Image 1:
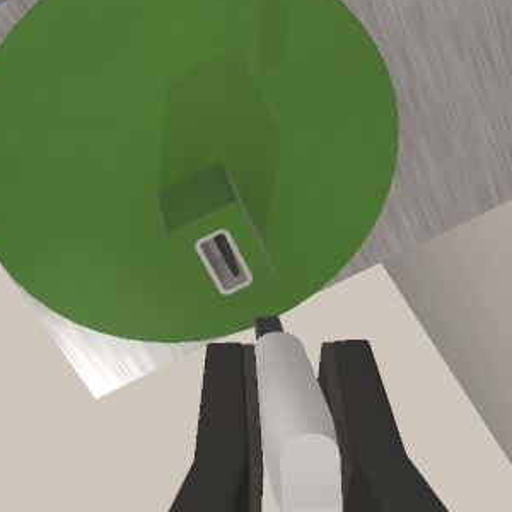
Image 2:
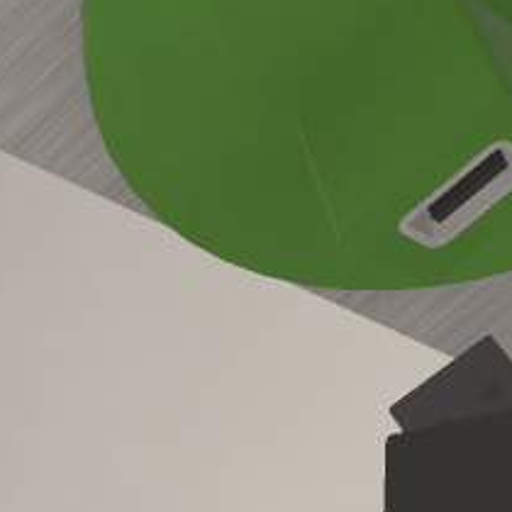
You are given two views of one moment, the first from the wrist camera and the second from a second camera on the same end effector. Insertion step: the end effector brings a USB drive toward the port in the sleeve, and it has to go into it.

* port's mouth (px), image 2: x=467, y=195
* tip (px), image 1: x=268, y=345

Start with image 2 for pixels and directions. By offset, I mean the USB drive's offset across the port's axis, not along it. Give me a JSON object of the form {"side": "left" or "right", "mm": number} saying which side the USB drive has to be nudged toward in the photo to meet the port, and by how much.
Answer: {"side": "right", "mm": 9.3}
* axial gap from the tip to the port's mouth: 14.8 mm
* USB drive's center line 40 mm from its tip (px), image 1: x=310, y=481
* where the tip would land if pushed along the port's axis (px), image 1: x=252, y=298
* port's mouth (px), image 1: x=224, y=262
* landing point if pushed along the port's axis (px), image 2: x=398, y=264

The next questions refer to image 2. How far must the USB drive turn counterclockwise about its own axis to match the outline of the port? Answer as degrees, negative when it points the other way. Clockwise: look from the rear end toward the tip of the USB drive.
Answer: 22

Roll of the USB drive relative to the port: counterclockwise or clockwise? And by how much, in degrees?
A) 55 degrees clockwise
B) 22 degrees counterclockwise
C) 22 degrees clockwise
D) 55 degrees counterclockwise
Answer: C
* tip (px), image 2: x=445, y=381

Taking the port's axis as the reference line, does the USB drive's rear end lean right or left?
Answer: right

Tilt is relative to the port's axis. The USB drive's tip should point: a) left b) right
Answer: b
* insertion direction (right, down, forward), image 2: [-0.30, -0.62, 0.72]

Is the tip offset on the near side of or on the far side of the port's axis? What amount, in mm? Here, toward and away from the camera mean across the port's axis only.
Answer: far side, 6.0 mm

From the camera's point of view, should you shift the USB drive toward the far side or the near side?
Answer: The near side
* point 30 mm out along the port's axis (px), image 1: x=255, y=363
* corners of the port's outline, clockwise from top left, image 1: x=199, y=244, x=223, y=232, x=248, y=280, x=225, y=291

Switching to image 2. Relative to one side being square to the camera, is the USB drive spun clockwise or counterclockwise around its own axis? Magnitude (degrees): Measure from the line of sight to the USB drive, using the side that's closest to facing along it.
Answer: clockwise, 3 degrees

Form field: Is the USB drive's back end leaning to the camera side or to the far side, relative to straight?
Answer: The back end leans 5° to the camera side.
